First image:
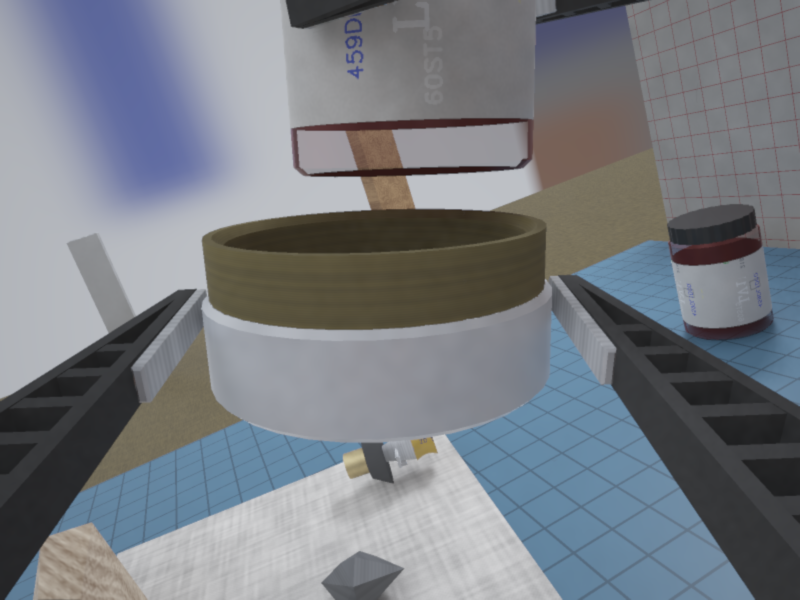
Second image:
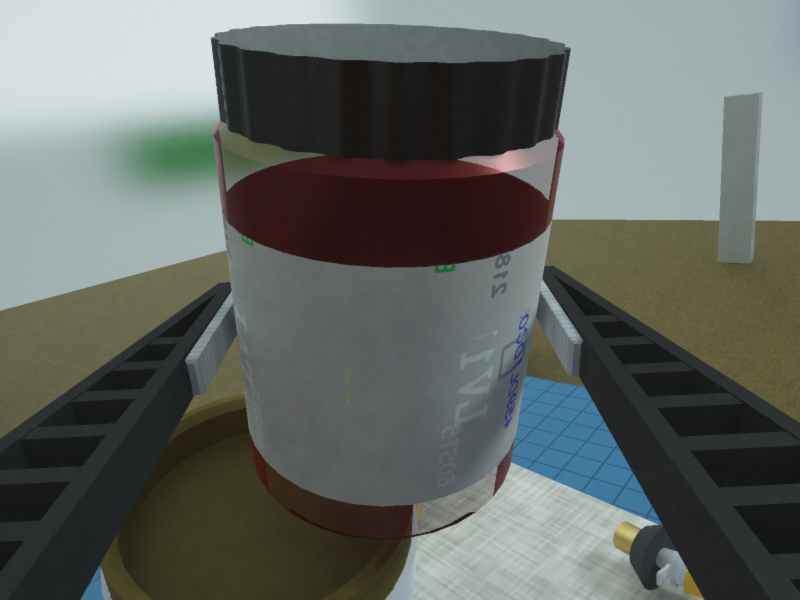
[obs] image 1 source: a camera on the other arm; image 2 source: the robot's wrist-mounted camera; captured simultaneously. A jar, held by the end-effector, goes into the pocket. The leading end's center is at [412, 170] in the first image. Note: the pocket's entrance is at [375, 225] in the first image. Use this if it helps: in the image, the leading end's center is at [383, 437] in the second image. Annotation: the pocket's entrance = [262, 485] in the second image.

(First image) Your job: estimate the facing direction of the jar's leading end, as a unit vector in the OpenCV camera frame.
[0.03, 0.97, 0.25]
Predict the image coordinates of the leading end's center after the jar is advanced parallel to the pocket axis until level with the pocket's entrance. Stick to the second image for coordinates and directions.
[382, 469]
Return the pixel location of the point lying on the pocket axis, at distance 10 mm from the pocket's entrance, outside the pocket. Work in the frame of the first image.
[373, 178]
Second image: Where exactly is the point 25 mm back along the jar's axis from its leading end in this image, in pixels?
[385, 349]
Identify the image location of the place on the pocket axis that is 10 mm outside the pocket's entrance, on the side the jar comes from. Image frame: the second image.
[258, 453]
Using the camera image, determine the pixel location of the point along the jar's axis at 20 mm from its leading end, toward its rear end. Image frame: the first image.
[410, 87]
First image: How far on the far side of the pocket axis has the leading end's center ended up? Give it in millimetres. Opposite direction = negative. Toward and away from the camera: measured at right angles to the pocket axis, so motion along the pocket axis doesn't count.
26.9
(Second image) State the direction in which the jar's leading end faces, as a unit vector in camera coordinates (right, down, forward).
[-0.03, 0.87, 0.49]
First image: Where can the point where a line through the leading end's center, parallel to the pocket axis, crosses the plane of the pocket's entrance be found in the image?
[413, 211]
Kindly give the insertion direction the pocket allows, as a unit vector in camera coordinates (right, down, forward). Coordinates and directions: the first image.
[0.03, 0.97, 0.25]
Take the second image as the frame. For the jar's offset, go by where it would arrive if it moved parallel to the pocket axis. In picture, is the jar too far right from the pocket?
Yes
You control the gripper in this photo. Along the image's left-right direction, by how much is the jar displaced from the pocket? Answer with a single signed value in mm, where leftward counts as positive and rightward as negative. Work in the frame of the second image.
-28.3 mm
